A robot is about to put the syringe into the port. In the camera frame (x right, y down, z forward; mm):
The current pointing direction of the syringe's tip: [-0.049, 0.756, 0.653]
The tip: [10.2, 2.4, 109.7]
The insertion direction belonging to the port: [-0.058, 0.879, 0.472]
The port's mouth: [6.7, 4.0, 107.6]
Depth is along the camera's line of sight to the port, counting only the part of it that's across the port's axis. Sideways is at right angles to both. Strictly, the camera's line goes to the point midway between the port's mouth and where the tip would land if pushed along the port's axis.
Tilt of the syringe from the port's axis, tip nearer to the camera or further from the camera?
Further
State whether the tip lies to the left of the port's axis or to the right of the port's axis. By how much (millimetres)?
Right, 3 mm
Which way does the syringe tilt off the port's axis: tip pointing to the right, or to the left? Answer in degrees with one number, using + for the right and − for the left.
-1
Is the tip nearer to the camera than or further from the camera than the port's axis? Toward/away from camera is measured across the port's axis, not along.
Further
